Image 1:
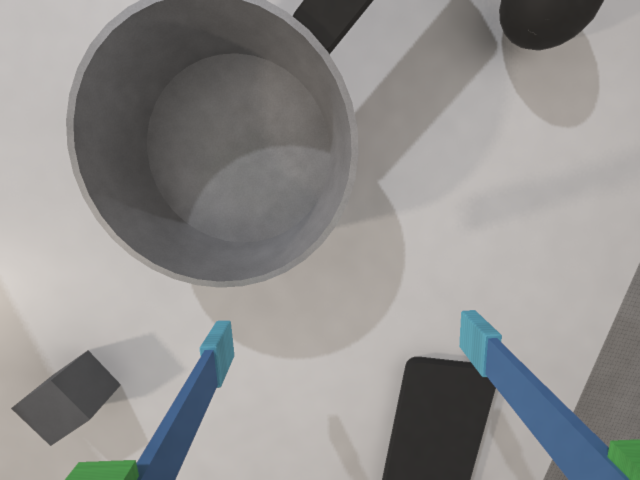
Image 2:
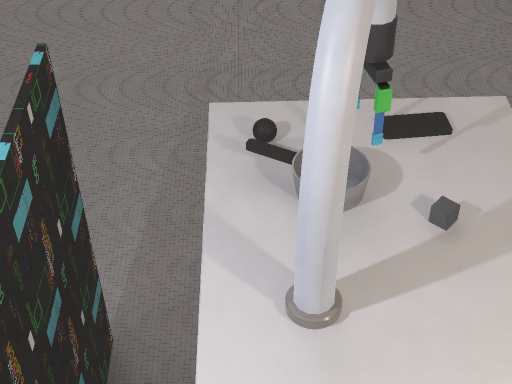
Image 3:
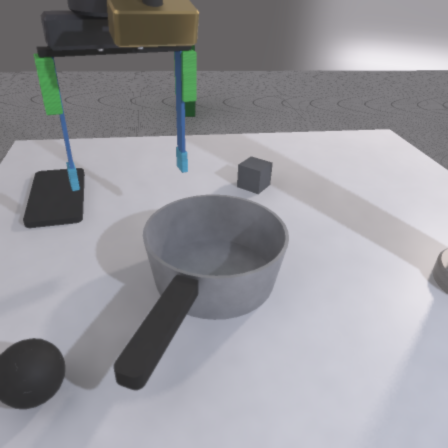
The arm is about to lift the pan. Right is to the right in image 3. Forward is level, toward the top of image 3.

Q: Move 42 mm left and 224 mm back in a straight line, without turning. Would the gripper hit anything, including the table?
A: No
